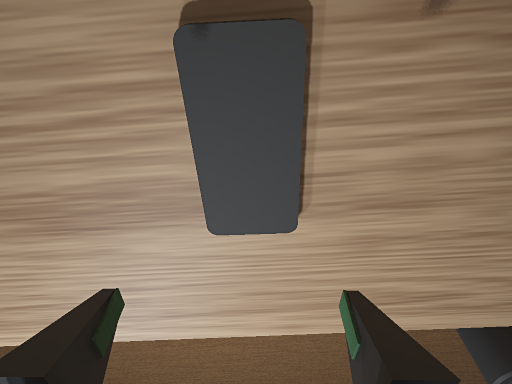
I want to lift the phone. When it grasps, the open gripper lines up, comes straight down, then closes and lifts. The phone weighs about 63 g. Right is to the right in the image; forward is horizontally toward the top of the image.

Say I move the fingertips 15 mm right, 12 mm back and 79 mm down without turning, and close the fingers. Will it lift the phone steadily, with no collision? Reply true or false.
false

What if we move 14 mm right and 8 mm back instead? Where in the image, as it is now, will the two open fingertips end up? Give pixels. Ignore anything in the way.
(156, 306) and (367, 308)

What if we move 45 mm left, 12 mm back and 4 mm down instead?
(36, 305) and (239, 306)

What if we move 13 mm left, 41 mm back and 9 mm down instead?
(123, 328) and (300, 329)

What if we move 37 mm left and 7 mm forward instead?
(31, 286) and (256, 288)
